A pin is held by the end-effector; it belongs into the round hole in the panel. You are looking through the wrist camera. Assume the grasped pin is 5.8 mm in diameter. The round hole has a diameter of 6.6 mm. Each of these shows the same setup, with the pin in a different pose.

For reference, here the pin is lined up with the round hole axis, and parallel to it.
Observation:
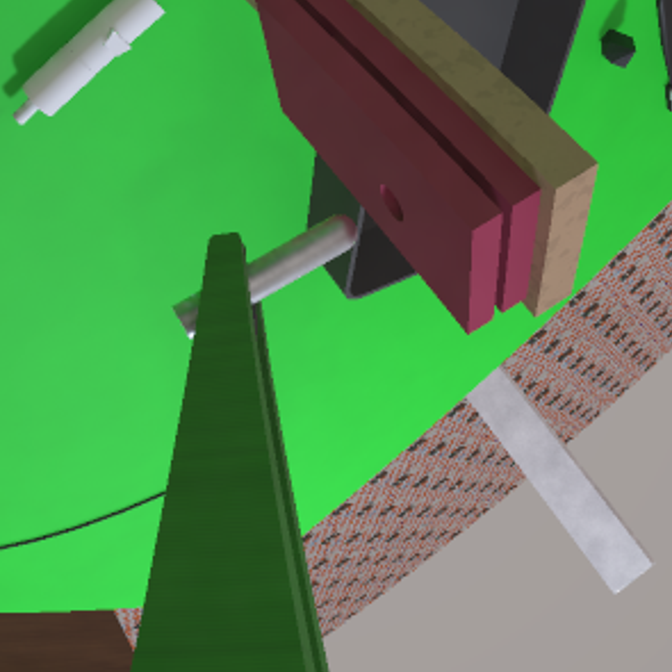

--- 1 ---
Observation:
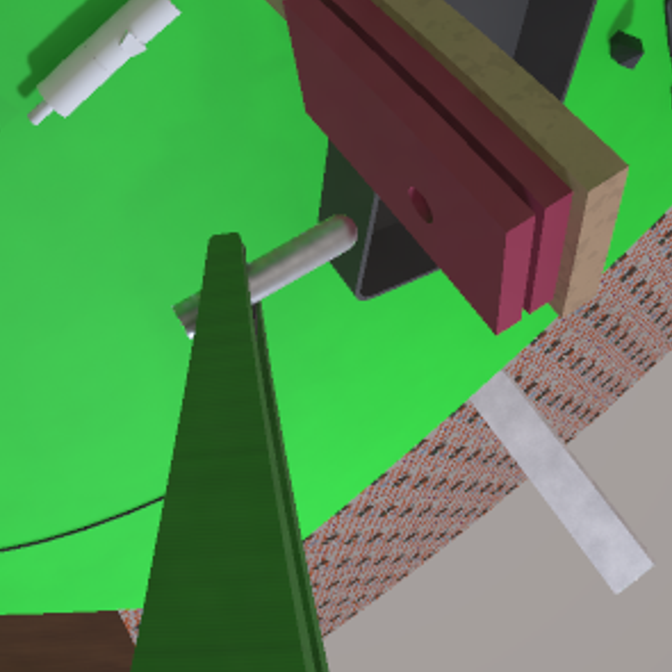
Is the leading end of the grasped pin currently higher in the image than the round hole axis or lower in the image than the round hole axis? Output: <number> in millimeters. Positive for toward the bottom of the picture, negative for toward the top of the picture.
-2.5
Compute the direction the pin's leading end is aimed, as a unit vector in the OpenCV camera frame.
[0.86, -0.49, 0.14]

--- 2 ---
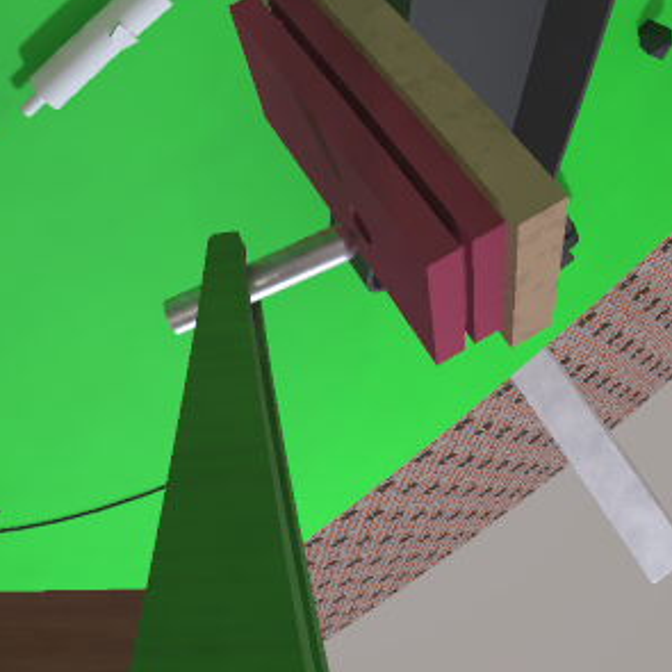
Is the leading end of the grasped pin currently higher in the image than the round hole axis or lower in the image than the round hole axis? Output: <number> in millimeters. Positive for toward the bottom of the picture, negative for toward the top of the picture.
1.0
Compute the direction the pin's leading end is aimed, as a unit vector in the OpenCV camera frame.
[0.90, -0.40, -0.17]

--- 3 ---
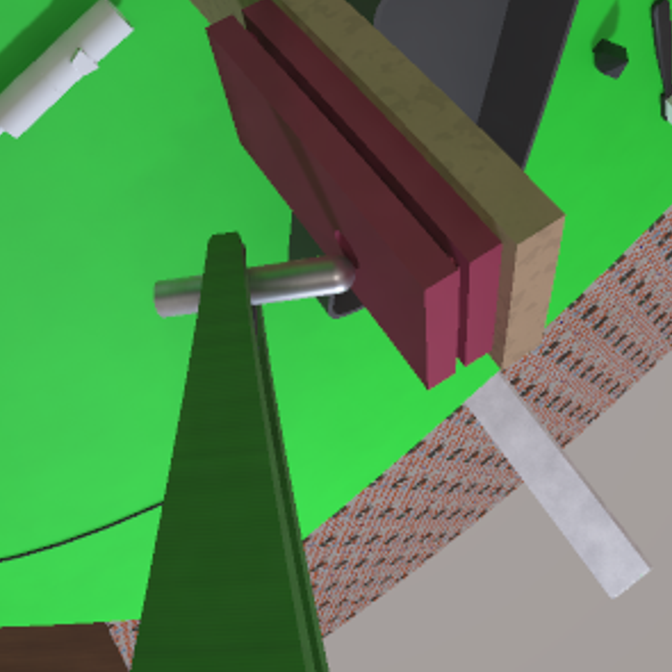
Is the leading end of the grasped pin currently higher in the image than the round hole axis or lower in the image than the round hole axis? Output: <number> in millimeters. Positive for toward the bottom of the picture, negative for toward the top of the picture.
3.3
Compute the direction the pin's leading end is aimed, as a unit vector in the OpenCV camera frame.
[0.95, -0.15, -0.28]

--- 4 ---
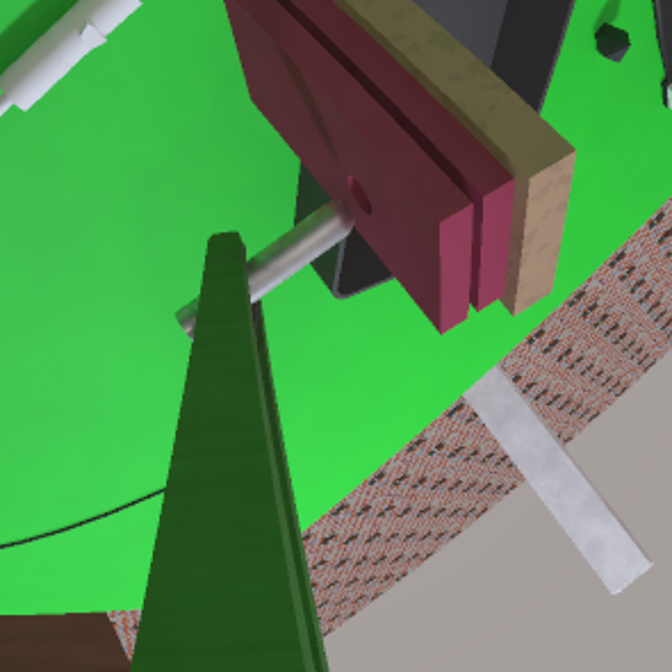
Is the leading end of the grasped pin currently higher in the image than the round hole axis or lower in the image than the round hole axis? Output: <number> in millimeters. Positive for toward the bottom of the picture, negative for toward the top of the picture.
1.1
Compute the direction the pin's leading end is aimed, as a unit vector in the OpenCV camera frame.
[0.81, -0.59, -0.01]
